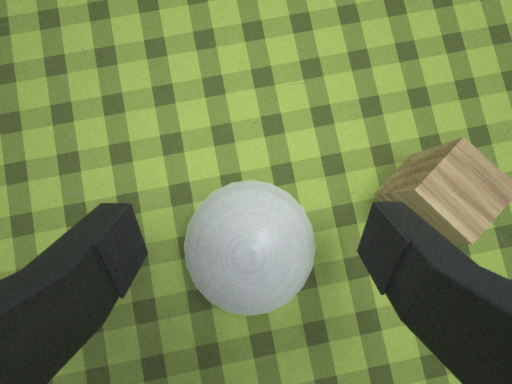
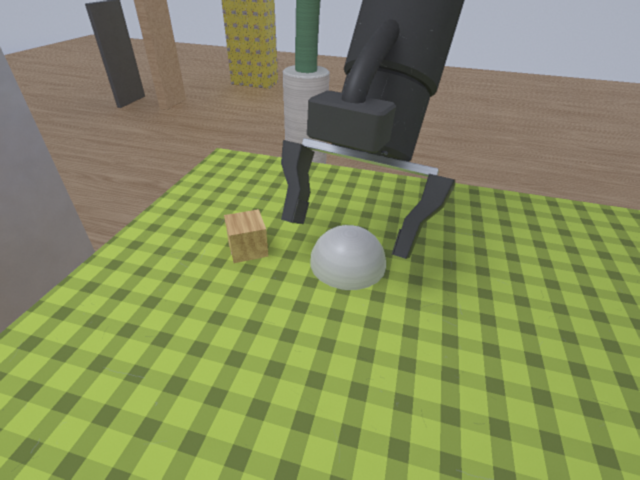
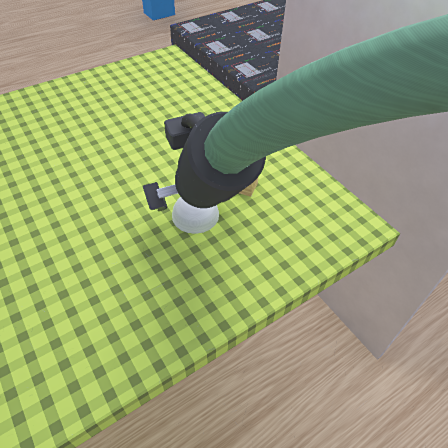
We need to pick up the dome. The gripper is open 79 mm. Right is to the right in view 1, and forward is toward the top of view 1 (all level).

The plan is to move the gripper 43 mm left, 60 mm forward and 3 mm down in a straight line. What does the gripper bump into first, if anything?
Nothing
